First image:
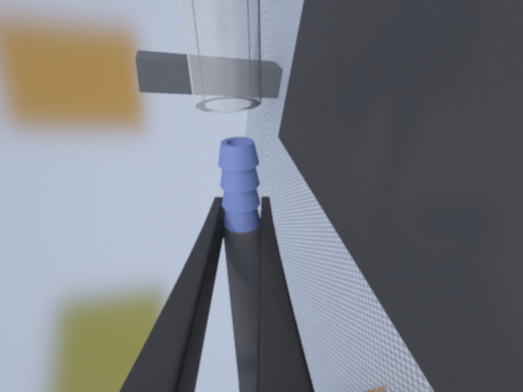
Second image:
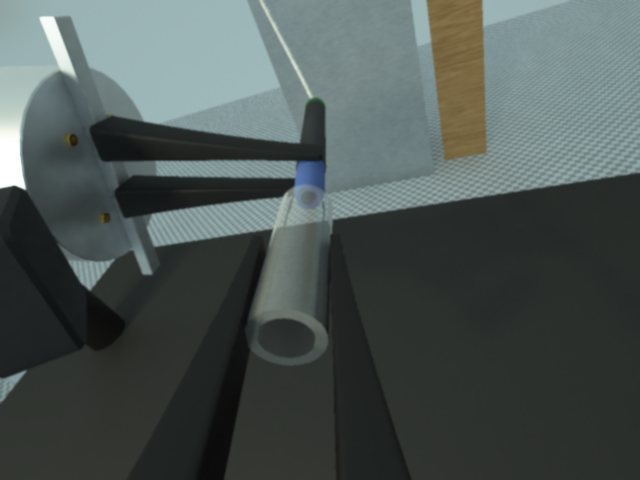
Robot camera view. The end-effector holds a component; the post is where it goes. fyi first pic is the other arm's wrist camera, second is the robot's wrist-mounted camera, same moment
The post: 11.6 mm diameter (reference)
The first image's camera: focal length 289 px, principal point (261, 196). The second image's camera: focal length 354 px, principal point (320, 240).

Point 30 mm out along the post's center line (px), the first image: (229, 10)
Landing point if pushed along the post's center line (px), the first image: (231, 142)
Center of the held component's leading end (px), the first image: (228, 104)
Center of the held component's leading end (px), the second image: (306, 207)
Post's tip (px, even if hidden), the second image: (308, 198)
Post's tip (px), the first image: (237, 141)
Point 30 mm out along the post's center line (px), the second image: (305, 247)
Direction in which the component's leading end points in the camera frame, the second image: [0.05, -0.57, 0.82]
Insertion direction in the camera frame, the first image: [0.02, 0.87, 0.48]
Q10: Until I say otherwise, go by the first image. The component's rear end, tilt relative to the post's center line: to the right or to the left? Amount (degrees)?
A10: 0.1° left
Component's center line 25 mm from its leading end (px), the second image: (299, 253)
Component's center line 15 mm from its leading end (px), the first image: (223, 36)
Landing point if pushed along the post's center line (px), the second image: (307, 193)
